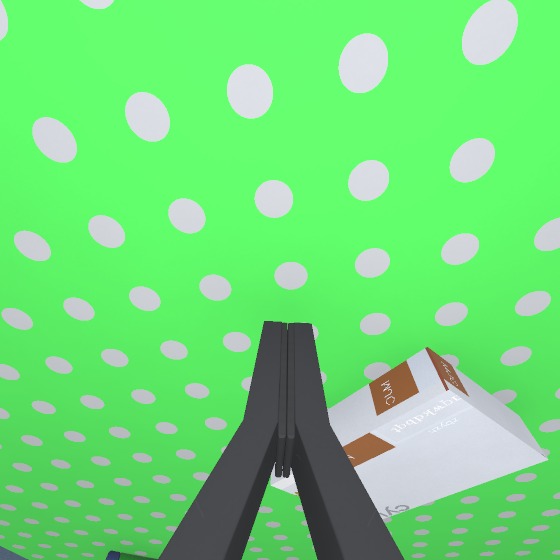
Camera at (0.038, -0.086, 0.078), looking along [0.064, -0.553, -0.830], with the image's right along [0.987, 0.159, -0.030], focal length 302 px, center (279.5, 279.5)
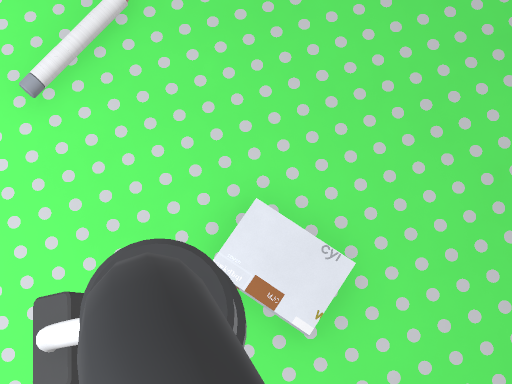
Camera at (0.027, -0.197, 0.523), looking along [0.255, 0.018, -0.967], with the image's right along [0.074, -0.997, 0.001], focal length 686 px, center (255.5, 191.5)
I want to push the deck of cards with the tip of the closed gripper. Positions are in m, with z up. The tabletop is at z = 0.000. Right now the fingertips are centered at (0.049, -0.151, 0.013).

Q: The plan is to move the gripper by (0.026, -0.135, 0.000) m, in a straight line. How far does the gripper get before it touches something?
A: About 0.057 m

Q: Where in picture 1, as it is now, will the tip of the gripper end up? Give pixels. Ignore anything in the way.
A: (290, 521)

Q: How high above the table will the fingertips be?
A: 0.013 m
